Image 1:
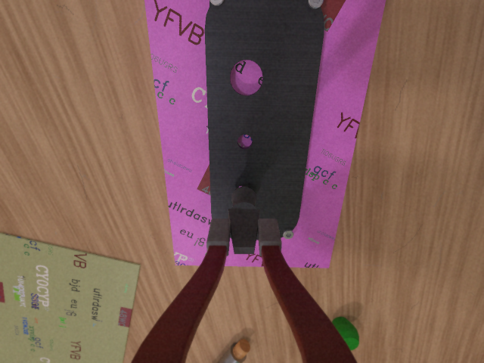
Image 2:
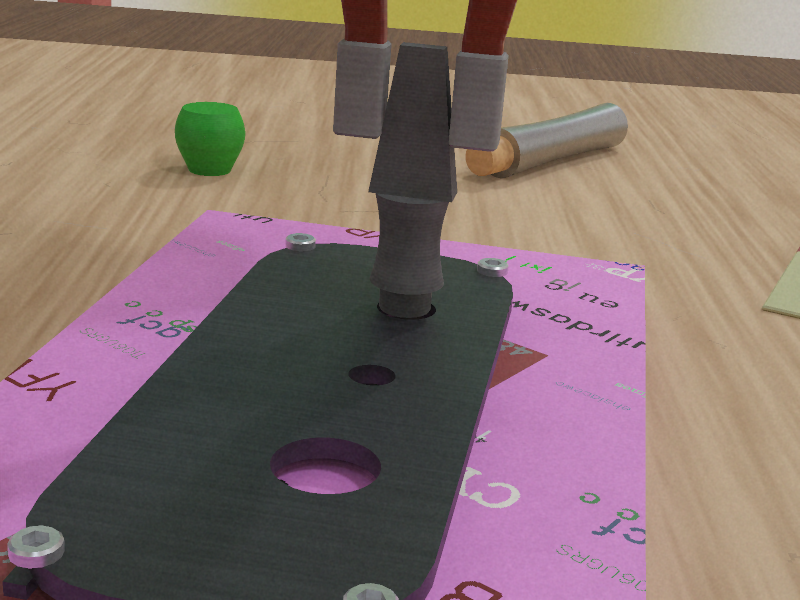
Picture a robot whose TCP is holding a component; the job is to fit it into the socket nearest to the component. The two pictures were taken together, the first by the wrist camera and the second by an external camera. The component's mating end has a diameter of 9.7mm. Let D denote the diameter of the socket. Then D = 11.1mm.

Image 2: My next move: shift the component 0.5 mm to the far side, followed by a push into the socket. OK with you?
Yes. It's already straight, so go ahead.
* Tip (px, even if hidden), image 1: [243, 193]
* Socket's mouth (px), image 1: [243, 194]
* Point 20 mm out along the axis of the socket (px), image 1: [243, 213]
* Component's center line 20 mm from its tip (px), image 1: [244, 212]
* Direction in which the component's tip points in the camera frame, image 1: [0.00, -0.41, 0.91]
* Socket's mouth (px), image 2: [406, 308]
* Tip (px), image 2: [404, 308]
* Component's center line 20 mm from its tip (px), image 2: [412, 205]
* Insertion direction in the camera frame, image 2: [-0.07, 0.93, 0.37]
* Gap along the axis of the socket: 0.2 mm
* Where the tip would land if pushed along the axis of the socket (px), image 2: [404, 308]
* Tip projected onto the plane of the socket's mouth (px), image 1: [243, 193]
